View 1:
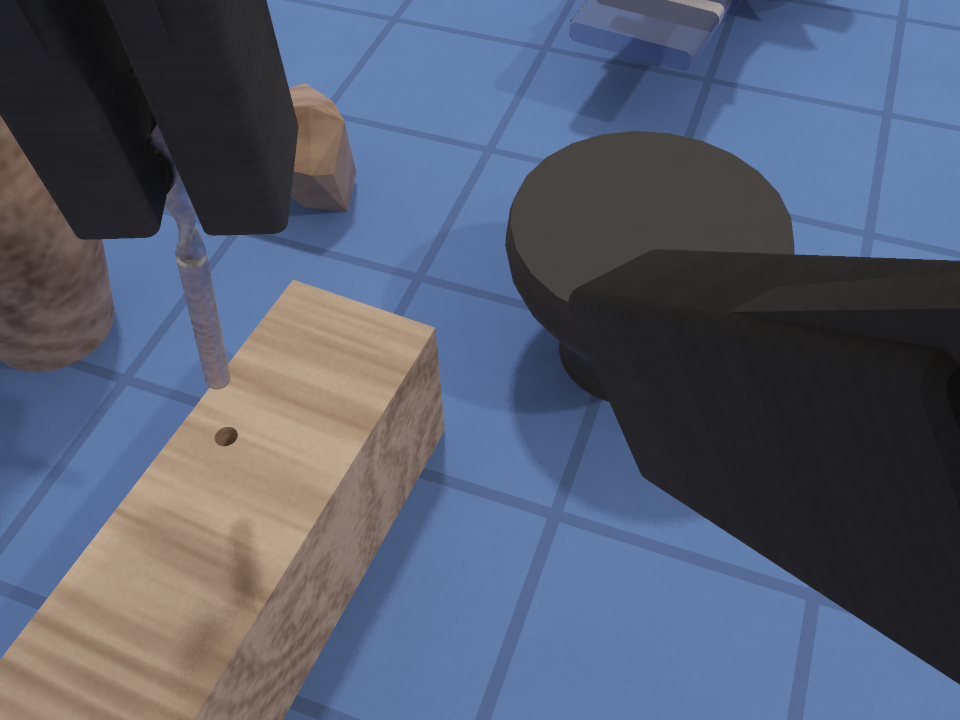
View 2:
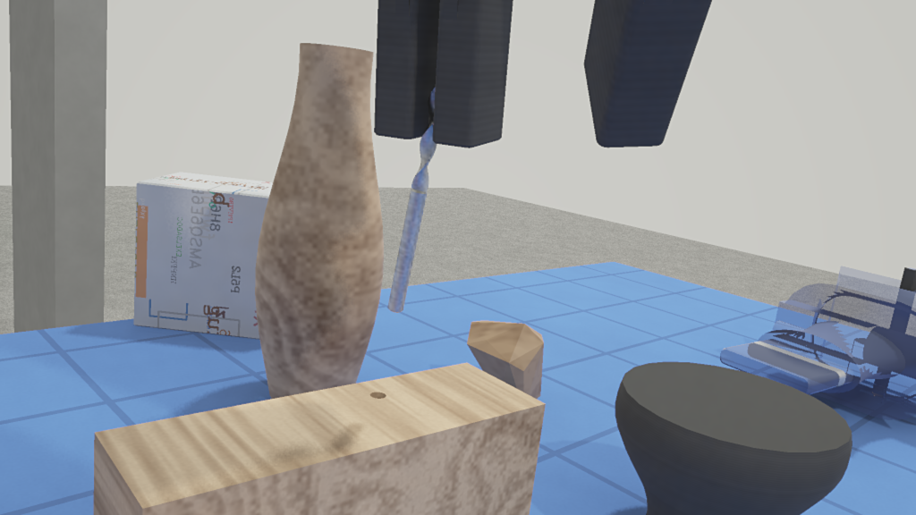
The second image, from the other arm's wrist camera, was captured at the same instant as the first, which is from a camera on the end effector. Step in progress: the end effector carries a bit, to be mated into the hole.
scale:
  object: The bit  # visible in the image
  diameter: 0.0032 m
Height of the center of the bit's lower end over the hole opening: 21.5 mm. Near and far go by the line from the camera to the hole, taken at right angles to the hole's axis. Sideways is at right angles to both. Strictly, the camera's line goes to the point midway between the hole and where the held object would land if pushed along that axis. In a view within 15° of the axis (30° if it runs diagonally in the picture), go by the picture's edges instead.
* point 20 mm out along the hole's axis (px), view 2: (386, 306)
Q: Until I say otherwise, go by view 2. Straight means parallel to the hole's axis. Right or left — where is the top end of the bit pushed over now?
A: It is pushed over to the right.
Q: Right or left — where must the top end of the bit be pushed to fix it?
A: It must be pushed to the left.
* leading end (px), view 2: (395, 309)
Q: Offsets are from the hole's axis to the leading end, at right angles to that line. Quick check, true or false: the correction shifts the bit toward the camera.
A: False
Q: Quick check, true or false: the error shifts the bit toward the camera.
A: True
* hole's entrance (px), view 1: (226, 436)
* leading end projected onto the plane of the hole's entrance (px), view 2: (385, 409)
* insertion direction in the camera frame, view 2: [-0.11, 0.97, 0.21]
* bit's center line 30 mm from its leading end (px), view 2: (424, 165)
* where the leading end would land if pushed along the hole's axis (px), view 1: (254, 466)
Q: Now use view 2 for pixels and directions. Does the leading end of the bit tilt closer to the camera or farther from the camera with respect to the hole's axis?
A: farther
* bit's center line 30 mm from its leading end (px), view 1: (184, 224)
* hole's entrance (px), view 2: (378, 395)
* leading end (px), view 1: (218, 380)
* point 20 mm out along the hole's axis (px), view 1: (189, 355)
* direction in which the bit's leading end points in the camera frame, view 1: [-0.13, 0.54, 0.83]
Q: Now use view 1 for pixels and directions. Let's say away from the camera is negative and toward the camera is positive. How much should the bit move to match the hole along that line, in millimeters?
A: -7.1 mm
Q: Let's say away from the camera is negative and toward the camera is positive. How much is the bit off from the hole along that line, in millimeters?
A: +7.1 mm
